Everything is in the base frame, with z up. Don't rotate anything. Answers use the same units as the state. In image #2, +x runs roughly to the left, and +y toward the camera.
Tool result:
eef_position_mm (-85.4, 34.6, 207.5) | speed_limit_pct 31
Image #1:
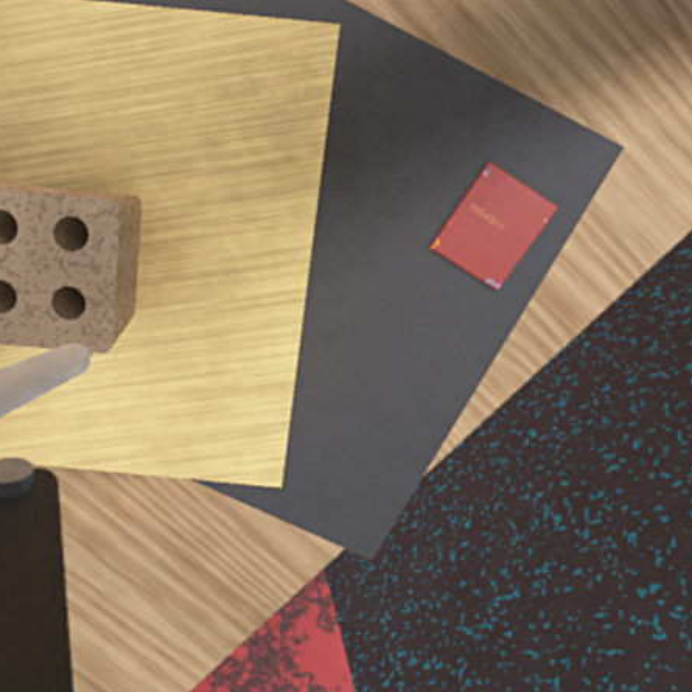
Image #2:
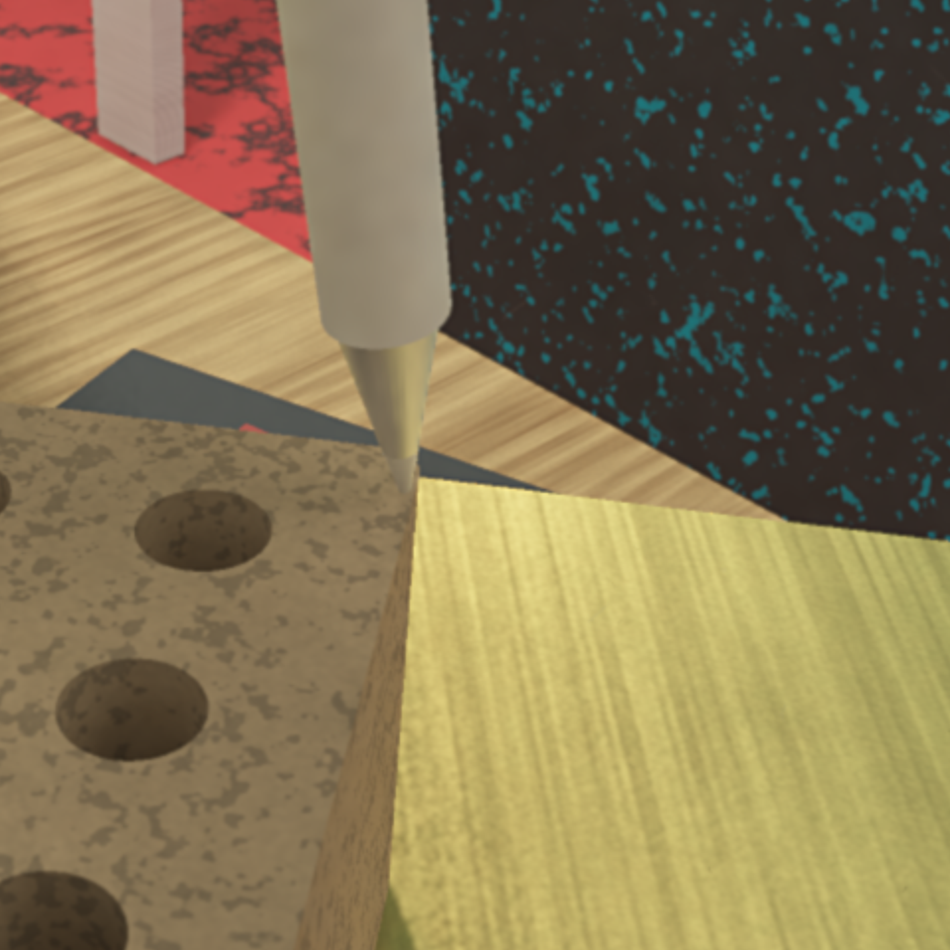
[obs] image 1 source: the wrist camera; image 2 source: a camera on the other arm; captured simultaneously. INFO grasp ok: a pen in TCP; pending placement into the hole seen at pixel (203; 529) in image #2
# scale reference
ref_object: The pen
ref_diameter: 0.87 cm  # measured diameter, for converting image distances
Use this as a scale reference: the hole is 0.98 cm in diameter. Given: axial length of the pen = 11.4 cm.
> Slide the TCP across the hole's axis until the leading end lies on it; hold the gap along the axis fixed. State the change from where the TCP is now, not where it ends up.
(14.1, 5.3, 0.0)
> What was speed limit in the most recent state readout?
31%
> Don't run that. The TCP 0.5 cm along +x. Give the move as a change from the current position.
(5.0, 0.0, 0.0)
